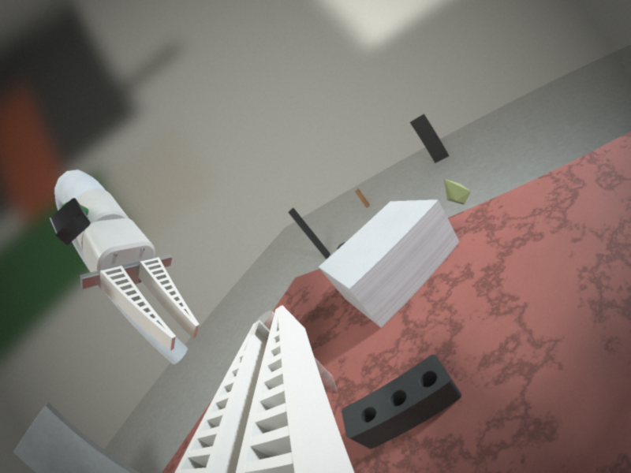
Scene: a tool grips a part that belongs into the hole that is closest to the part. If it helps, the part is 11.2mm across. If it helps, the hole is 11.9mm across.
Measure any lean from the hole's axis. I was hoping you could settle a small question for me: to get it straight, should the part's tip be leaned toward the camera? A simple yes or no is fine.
No

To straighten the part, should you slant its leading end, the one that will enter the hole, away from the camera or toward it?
away

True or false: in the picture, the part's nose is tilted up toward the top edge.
False
